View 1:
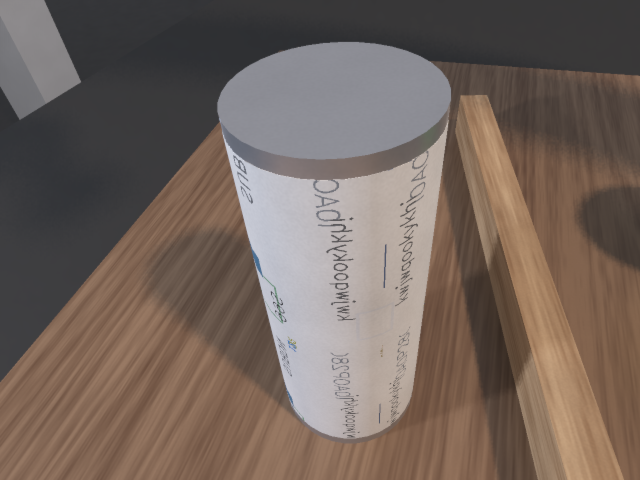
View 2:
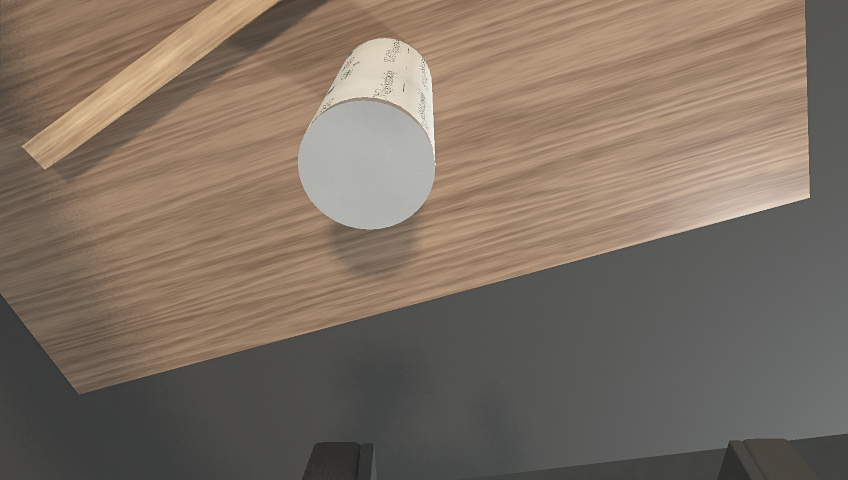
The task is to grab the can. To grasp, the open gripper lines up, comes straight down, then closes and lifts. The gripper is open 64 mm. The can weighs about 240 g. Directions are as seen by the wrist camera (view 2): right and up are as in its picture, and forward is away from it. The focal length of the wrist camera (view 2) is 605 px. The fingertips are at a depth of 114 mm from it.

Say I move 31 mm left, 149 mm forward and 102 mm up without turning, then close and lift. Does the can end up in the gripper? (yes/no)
no
